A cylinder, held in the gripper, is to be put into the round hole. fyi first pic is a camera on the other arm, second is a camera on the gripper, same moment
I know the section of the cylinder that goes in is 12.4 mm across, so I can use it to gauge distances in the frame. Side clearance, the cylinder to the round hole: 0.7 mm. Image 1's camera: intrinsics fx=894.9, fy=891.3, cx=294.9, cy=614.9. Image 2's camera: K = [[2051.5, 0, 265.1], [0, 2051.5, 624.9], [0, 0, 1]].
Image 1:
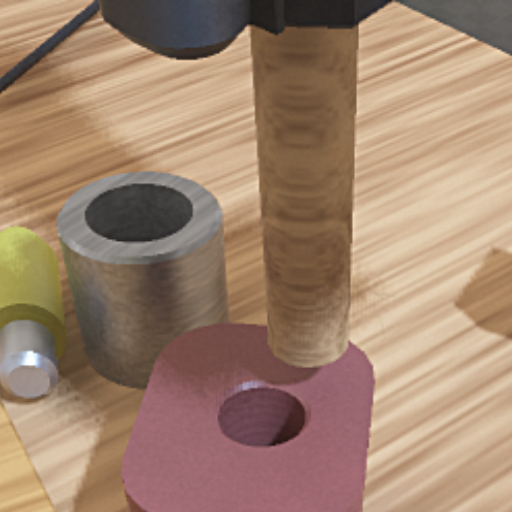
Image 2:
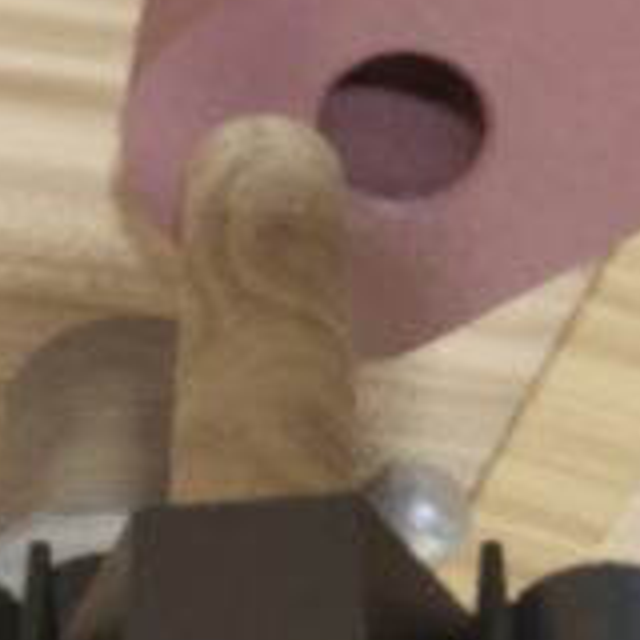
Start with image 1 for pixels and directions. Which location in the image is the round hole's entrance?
(261, 412)
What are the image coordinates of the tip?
(308, 340)
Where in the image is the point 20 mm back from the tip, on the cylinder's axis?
(307, 221)
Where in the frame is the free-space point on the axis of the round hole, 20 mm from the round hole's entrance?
(258, 302)
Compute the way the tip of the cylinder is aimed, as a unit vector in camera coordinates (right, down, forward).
[0.02, 0.56, 0.83]
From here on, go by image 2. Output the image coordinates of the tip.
(265, 186)
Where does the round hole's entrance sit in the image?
(401, 134)
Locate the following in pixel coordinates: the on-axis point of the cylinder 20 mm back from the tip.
(265, 343)
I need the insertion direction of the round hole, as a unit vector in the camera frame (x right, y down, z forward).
[0.04, -0.71, 0.70]
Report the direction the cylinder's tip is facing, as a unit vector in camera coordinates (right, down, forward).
[0.00, -0.71, 0.70]
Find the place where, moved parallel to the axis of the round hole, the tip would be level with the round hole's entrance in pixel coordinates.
(269, 131)
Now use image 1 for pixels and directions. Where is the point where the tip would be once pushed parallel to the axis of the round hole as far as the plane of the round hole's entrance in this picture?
(307, 380)
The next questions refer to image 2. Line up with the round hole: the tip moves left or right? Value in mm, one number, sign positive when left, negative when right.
-10.7
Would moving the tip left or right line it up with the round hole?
right
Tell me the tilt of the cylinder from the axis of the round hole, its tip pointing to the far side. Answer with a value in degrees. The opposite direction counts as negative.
0
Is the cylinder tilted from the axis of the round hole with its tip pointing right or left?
left
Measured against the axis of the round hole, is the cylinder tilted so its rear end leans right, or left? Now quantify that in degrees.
2° right
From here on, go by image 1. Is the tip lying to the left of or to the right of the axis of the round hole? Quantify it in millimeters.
7.3 mm right
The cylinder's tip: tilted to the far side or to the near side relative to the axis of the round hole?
far side
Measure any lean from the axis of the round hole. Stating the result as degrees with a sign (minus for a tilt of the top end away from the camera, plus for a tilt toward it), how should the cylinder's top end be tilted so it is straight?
-2°
